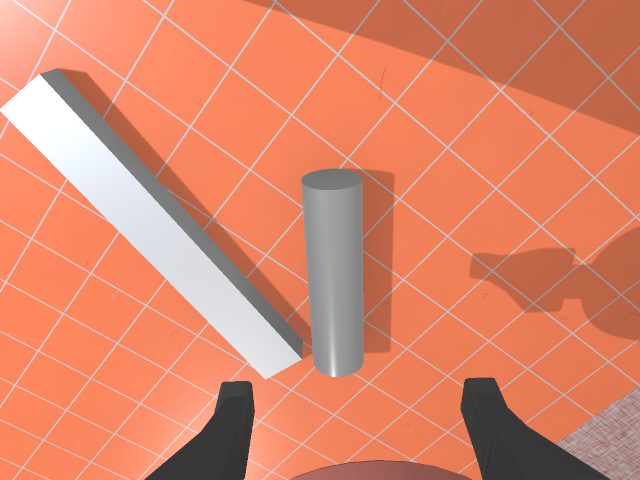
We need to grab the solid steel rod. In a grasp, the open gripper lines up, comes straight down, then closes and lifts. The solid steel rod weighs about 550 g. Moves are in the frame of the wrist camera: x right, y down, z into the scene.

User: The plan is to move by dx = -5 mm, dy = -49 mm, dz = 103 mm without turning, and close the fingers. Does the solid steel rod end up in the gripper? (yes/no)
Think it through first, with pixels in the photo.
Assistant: Open fingertips: (271, 237) and (395, 235)
Their height above the table: 8 mm
Way in: clear.
The fingers overlap it by 21 mm from their tips.
Width at the pads: 28 mm
Once gripped, the pads press on it head-on.
Weight: about 550 g
Center of mass: (335, 277), 21 mm horizontally from the middle of where it's gripped
The pads can hold that.
Answer: yes

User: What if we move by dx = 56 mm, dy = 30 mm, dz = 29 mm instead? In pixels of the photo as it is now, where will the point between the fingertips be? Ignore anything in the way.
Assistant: (505, 454)

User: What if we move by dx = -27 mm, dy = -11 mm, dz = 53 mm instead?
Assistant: (281, 328)
